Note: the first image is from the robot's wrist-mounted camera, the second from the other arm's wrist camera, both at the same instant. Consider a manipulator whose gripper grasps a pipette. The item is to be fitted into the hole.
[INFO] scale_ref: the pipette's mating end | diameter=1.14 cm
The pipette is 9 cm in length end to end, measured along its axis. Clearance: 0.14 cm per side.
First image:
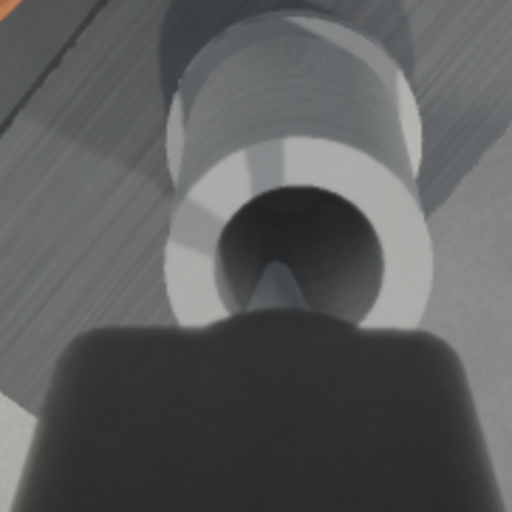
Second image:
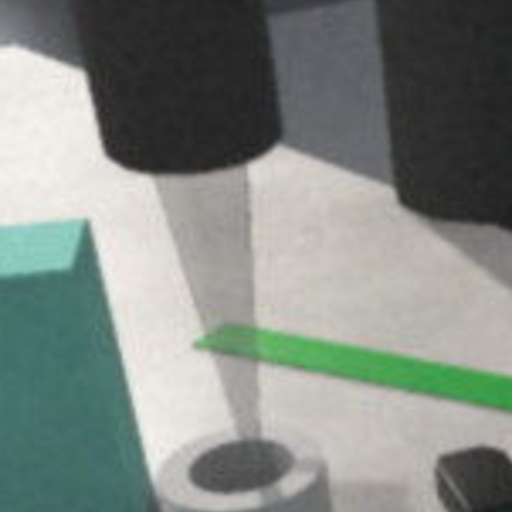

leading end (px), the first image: [277, 275]
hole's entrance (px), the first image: [298, 267]
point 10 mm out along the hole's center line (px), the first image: [300, 306]
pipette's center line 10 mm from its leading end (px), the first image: [277, 311]
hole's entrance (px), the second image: [241, 465]
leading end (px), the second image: [253, 453]
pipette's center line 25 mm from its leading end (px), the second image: [220, 277]
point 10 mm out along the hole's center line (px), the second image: [228, 398]
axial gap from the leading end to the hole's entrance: 1.3 mm
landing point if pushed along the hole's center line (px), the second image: [254, 462]
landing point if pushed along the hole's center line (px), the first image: [277, 270]

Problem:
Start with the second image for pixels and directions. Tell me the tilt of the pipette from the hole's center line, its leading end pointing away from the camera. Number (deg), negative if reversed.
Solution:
1.6

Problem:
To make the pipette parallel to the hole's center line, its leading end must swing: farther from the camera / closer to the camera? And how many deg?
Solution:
1.6° closer
